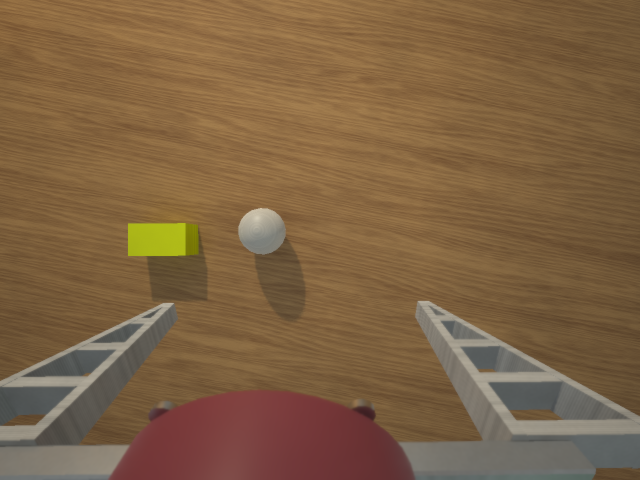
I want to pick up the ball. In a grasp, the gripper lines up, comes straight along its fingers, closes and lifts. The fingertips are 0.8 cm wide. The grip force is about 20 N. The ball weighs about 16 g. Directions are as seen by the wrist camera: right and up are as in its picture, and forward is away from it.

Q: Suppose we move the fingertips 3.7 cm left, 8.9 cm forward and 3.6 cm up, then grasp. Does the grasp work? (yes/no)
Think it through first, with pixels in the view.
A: Open fingertips: (195, 232) and (325, 231)
Their height above the table: 2.2 cm
Way in: clear.
The fingers overlap it by 1.5 cm from their tips.
Width at the pads: 3.5 cm
Once gripped, the pads press on it about 10° from head-on.
Weight: about 16 g
Center of mass: (262, 231)
The pads can hold that.
Answer: yes
